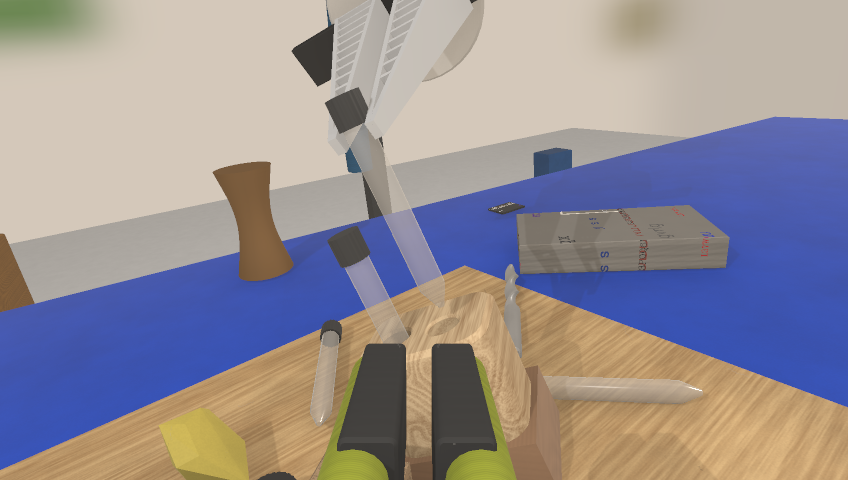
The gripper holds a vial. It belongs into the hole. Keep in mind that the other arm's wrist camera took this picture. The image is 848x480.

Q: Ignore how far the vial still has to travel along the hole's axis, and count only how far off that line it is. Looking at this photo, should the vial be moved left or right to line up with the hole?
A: It should be moved left.
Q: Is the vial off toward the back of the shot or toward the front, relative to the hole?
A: Toward the back
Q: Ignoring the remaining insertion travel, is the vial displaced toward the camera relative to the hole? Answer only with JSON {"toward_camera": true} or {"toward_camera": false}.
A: {"toward_camera": false}
